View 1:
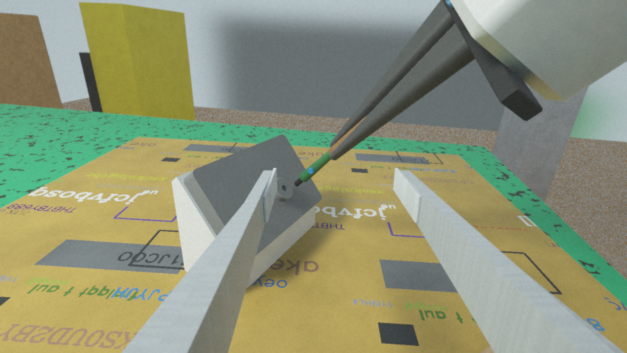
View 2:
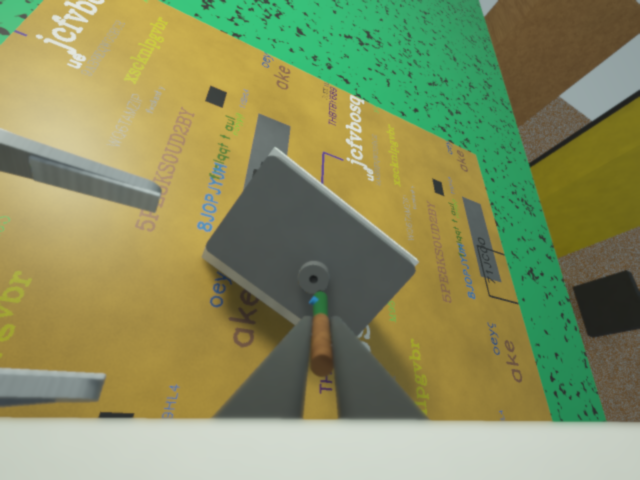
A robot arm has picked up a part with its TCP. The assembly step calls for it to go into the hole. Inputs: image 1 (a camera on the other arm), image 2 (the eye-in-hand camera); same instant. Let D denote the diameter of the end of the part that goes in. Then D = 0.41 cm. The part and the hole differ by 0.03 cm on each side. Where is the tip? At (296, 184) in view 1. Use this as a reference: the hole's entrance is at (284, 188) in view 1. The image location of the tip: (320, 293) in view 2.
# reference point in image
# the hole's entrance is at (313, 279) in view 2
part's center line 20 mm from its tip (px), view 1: (313, 169)
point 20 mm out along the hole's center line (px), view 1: (303, 176)
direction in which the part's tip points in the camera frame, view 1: [-0.60, 0.51, 0.61]
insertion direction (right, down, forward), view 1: [-0.71, 0.40, 0.58]
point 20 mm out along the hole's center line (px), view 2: (310, 294)
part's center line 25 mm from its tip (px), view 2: (320, 309)
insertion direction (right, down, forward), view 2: [0.05, -0.24, 0.97]
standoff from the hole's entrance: 6 mm
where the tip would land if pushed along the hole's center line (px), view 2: (320, 289)
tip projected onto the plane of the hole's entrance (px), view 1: (290, 187)
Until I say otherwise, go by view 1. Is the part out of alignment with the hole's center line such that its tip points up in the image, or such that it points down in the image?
down
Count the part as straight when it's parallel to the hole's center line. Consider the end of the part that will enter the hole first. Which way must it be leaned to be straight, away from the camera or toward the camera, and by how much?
Toward the camera, 3°
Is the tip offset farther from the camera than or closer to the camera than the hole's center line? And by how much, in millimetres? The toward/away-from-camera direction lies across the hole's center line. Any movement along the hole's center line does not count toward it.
6 mm farther
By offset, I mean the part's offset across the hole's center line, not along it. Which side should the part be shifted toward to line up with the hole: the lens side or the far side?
the lens side
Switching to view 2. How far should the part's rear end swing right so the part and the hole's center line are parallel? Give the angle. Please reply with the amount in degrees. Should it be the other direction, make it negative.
-2
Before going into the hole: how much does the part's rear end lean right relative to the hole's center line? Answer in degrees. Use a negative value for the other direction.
2
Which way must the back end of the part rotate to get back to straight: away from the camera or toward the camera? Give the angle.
Away from the camera, 9°
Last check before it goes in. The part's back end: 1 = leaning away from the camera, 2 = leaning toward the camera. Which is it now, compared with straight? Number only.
2
